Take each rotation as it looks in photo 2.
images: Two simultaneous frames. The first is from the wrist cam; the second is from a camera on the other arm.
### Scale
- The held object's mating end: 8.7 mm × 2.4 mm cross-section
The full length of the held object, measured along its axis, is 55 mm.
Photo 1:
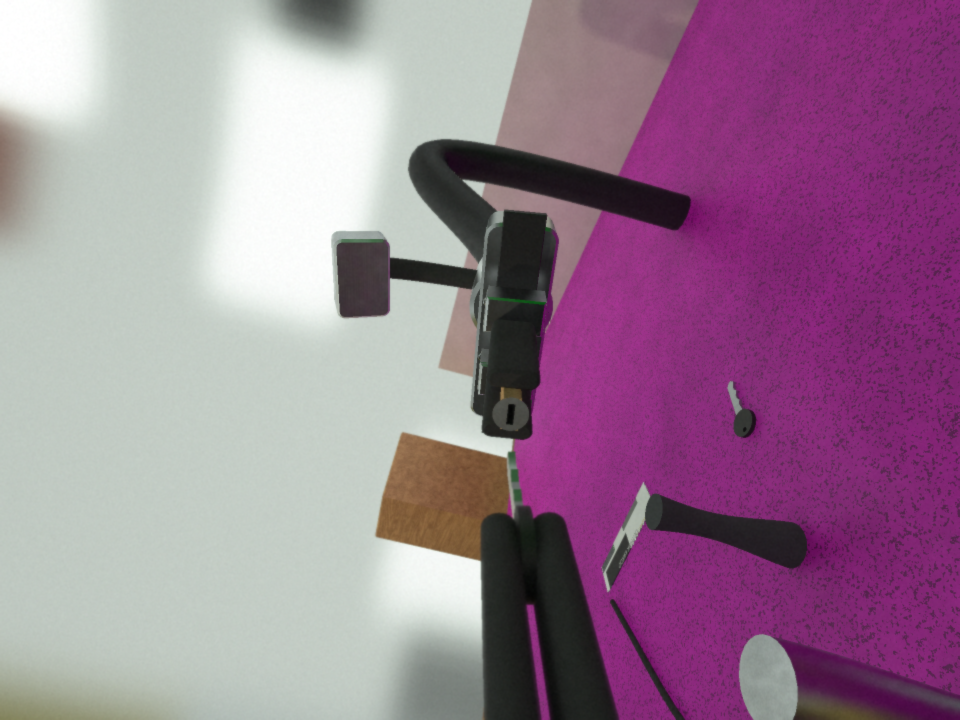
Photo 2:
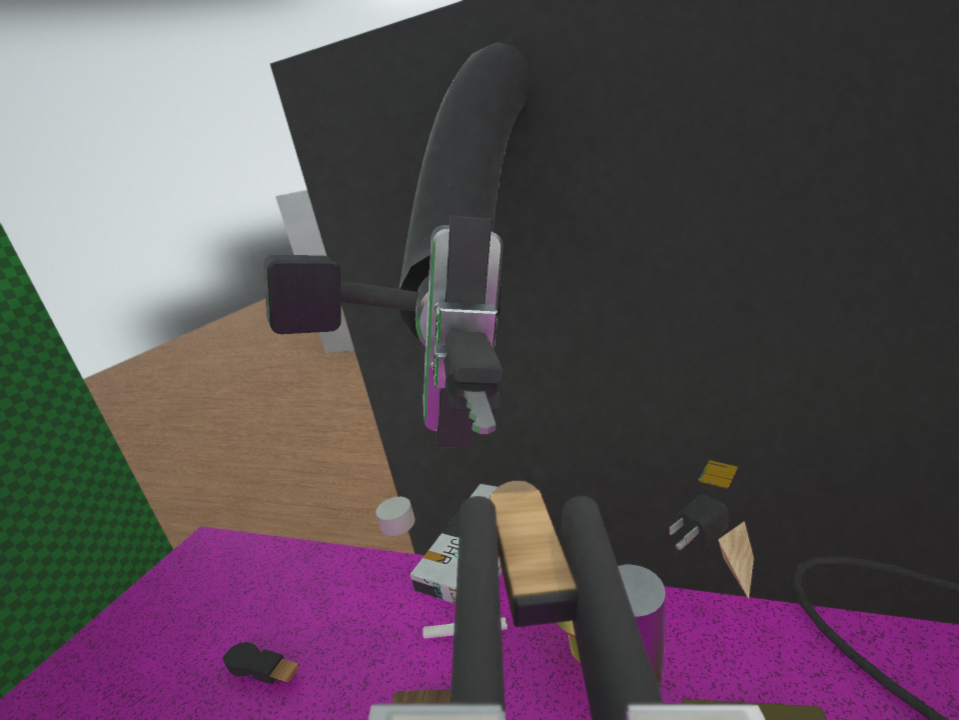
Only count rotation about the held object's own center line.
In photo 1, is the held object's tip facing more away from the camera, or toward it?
Away
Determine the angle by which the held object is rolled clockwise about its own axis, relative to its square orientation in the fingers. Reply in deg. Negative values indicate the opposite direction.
0
